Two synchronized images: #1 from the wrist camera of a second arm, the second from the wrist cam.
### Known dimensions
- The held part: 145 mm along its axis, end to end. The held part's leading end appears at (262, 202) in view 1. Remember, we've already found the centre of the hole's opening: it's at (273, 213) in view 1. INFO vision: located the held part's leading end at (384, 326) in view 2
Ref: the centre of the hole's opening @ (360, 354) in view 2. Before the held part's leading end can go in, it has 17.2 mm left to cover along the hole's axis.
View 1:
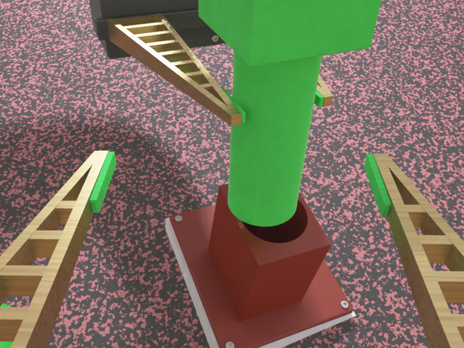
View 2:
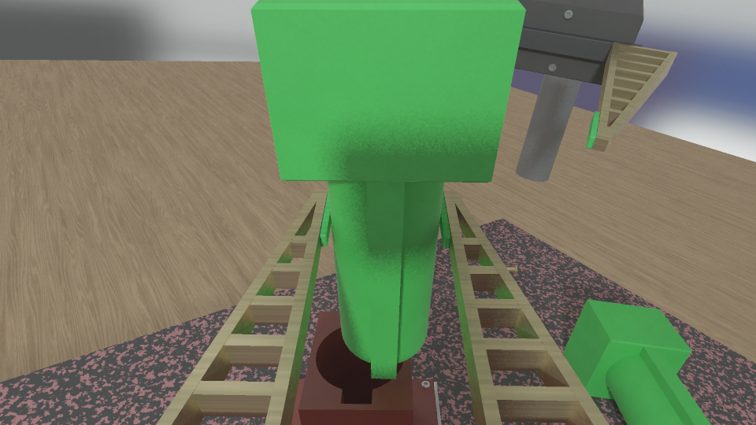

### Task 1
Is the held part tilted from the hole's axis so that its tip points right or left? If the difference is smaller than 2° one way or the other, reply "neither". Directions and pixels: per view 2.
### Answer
neither
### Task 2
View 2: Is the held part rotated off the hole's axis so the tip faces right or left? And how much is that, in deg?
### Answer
Left, 1°
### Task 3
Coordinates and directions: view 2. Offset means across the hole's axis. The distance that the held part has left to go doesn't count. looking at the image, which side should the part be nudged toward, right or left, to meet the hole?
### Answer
left
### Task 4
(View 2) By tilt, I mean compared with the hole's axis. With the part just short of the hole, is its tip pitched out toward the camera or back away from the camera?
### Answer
Back away from the camera
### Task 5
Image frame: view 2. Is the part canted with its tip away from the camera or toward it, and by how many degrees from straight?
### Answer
Tip away from the camera, 11°
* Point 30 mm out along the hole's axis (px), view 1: (284, 182)
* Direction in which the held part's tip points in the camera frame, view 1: [-0.04, 0.78, 0.63]
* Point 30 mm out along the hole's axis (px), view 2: (357, 306)
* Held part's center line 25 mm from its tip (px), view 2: (384, 290)
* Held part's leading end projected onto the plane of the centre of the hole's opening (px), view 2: (384, 352)
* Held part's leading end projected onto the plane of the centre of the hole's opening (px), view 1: (256, 219)
